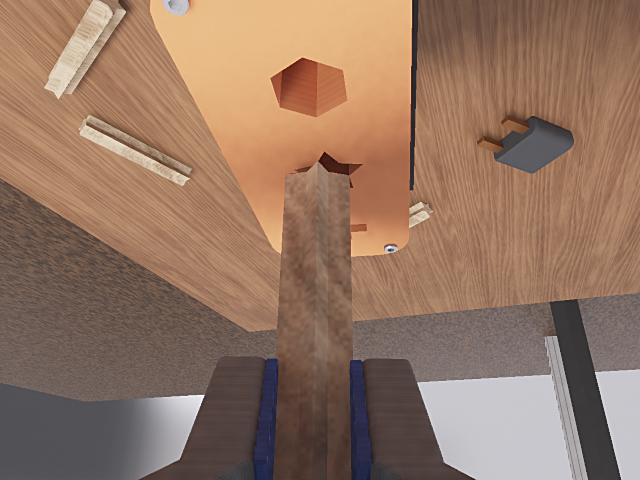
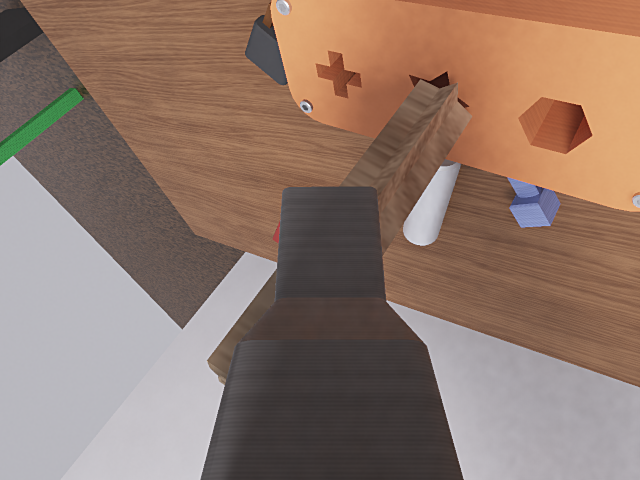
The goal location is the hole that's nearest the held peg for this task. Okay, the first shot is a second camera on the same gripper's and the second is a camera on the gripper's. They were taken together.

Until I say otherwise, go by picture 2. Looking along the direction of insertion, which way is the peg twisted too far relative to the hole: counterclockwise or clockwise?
clockwise
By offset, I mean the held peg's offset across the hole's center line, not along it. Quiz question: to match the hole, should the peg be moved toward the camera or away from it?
Away from it
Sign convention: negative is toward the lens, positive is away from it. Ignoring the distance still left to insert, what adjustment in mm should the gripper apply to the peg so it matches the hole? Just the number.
4
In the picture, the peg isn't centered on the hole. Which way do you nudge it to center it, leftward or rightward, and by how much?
Leftward, 2 mm
